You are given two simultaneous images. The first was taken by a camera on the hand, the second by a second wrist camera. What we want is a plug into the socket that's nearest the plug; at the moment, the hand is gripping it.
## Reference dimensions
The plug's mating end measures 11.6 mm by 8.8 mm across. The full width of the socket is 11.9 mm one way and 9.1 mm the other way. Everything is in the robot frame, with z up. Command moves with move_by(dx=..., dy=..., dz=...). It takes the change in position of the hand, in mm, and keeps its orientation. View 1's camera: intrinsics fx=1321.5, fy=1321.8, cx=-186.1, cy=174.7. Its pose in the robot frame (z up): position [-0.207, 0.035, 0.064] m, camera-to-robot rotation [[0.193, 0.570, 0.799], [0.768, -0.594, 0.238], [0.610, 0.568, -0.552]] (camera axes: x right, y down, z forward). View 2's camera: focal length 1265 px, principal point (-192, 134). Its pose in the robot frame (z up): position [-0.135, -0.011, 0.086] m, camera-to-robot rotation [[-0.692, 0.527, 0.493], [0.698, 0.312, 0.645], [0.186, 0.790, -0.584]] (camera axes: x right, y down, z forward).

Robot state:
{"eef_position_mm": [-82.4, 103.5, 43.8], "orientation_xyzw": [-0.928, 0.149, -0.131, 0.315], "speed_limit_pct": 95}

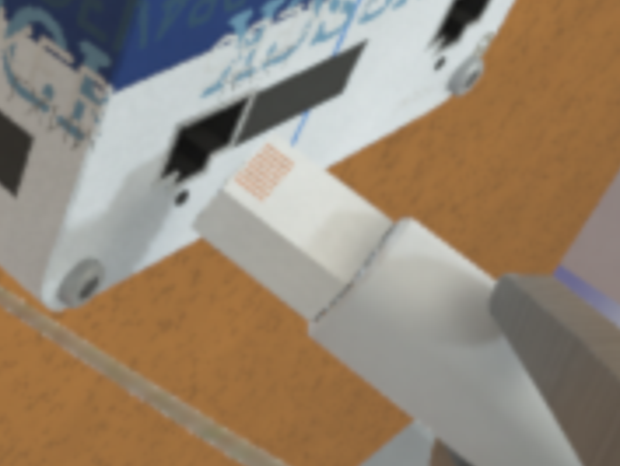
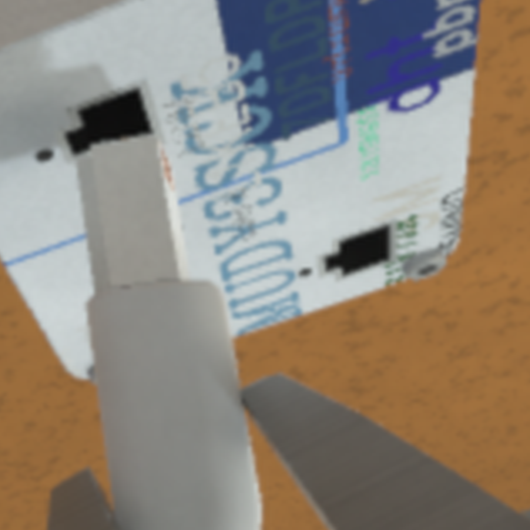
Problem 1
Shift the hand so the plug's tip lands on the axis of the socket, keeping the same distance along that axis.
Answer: move_by(dx=1.4, dy=3.0, dz=0.0)
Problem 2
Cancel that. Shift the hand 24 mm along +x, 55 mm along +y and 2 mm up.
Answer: move_by(dx=24.0, dy=55.0, dz=2.0)
